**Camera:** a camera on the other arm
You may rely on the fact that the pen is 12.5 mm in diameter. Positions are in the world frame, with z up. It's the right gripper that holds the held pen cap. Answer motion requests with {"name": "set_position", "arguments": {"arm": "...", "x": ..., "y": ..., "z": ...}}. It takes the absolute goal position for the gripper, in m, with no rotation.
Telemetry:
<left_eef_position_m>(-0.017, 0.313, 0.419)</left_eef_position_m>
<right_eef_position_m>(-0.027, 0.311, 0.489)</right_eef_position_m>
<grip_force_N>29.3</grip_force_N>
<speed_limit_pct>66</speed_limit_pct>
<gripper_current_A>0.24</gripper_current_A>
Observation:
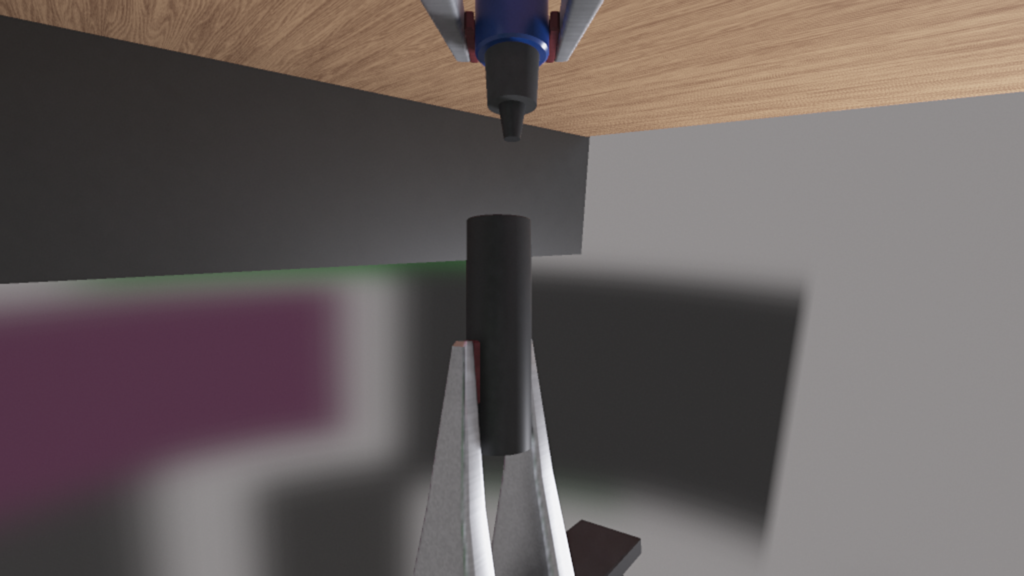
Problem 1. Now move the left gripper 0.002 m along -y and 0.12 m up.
{"name": "set_position", "arguments": {"arm": "left", "x": -0.017, "y": 0.311, "z": 0.539}}
